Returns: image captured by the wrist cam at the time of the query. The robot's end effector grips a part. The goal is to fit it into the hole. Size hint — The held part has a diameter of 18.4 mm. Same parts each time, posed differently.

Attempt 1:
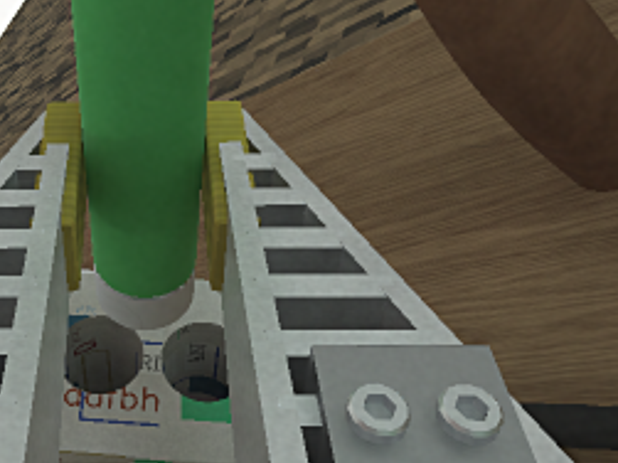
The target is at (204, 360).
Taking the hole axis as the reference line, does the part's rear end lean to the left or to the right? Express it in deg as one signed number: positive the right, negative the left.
0

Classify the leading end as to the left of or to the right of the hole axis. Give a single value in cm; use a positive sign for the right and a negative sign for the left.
-1.25

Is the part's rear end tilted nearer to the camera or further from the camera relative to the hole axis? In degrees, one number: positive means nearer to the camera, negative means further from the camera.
0

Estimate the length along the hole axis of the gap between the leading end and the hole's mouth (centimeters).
2.79 cm

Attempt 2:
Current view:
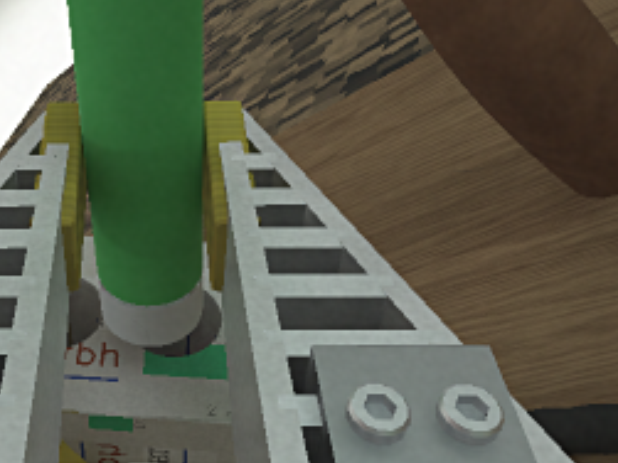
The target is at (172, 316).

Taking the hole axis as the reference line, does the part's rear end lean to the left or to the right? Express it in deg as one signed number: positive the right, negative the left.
-2

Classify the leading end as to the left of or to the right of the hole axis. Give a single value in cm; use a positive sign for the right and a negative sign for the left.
-0.38

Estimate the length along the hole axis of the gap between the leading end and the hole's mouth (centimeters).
0.63 cm
